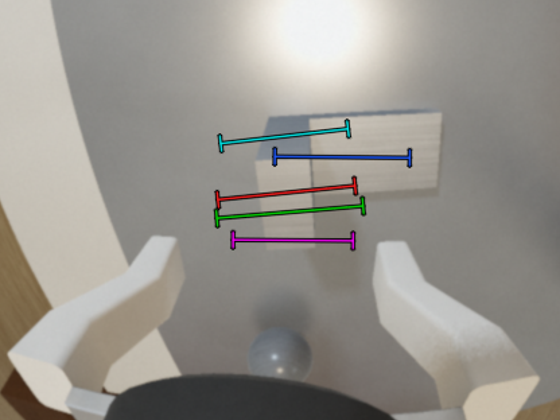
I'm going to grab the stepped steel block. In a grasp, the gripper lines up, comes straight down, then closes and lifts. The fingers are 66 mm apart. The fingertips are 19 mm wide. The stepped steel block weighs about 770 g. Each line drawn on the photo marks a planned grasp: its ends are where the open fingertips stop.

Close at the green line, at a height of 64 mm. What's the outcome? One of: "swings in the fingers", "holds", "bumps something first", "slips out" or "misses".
misses
